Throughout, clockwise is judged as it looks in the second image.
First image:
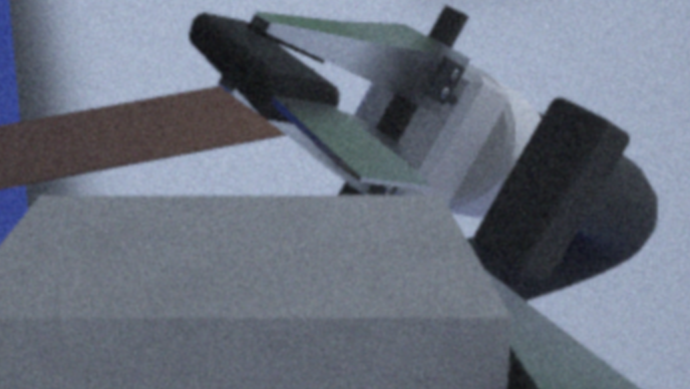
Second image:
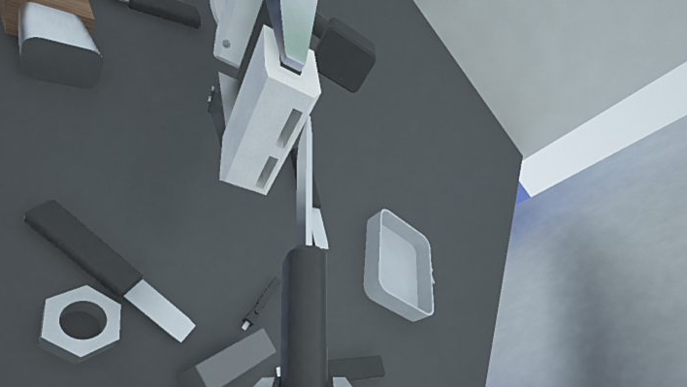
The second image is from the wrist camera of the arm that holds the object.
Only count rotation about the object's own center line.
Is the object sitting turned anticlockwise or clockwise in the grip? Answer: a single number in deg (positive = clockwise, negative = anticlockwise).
14
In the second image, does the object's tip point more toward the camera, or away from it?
away
